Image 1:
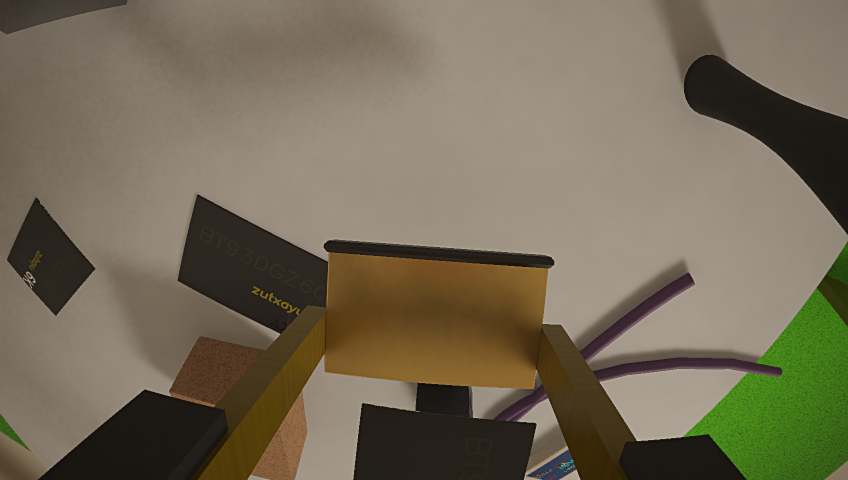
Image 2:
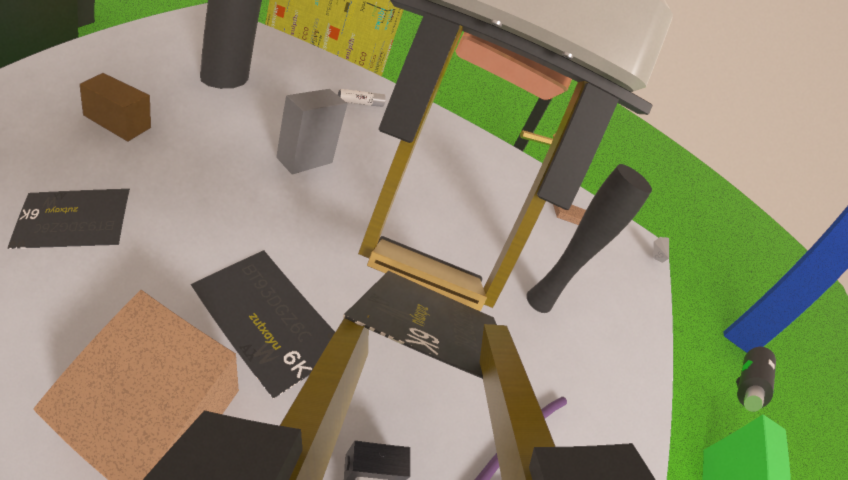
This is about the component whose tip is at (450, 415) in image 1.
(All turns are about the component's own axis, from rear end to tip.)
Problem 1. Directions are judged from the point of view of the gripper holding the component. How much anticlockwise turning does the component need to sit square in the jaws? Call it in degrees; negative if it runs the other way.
20
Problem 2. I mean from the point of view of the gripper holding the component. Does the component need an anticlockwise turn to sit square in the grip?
Yes
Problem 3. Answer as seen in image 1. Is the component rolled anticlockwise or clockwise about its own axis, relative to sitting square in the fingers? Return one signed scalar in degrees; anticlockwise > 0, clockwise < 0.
20
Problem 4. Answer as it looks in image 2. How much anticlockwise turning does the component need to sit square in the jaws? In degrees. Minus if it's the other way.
20
